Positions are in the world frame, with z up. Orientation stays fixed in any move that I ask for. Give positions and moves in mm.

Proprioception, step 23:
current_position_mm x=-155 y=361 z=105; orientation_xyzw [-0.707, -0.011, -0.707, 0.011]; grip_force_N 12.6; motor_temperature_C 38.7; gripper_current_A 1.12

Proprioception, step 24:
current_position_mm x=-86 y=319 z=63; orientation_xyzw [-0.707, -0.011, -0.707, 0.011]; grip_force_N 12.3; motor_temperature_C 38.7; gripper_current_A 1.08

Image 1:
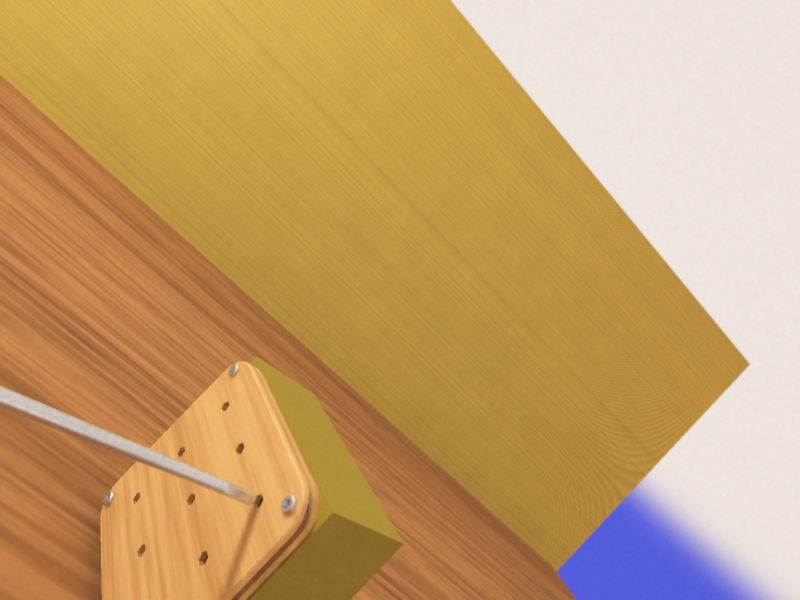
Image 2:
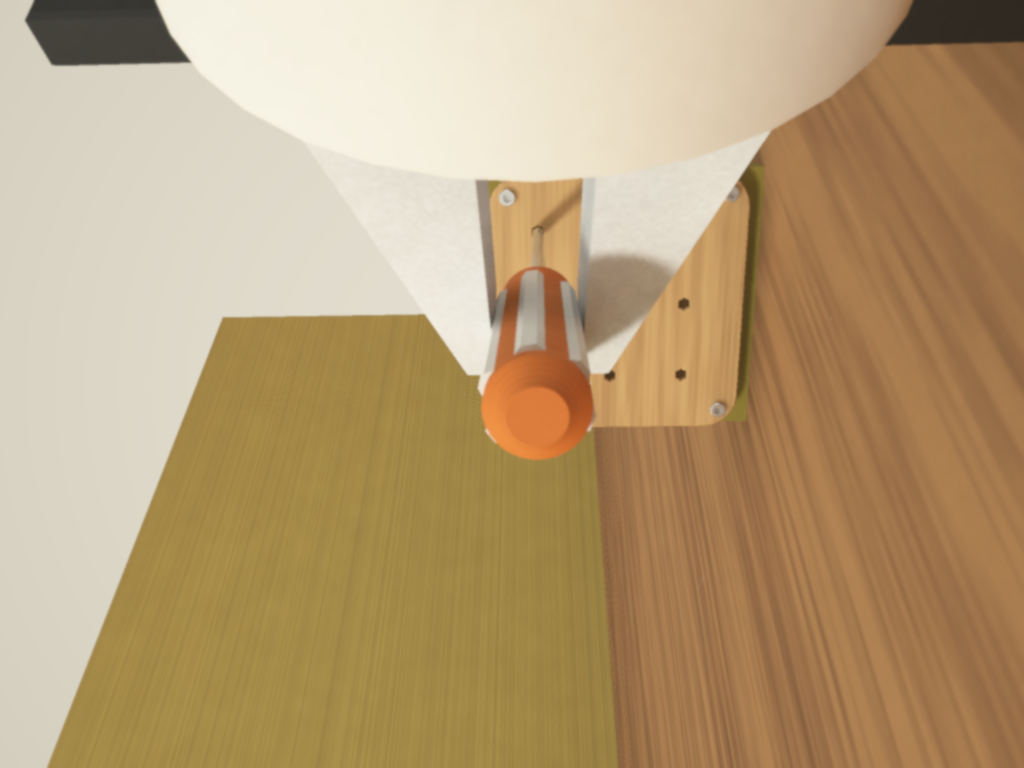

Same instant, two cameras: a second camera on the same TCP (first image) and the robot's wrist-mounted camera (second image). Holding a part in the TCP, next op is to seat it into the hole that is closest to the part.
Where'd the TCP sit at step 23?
x=-155 y=361 z=105
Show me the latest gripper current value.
1.08 A
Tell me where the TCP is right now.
x=-86 y=319 z=63
